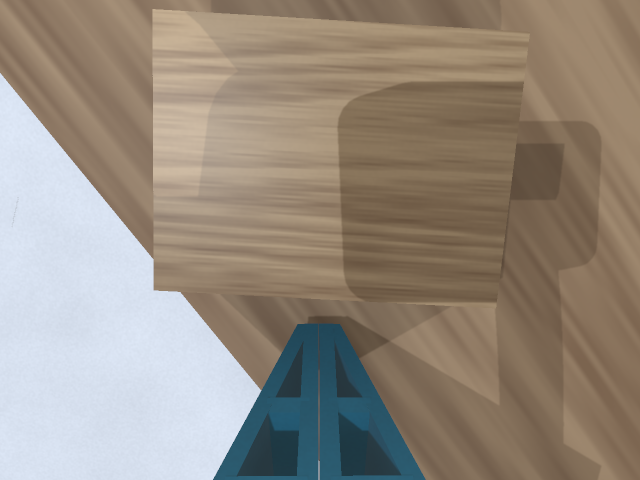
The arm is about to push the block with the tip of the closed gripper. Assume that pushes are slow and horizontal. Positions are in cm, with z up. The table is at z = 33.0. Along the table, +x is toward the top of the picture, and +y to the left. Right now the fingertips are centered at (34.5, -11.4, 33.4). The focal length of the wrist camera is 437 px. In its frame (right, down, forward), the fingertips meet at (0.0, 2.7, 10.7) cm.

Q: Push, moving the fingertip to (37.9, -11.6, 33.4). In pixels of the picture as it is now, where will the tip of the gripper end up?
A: (326, 214)

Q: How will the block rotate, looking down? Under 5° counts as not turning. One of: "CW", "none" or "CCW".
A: none
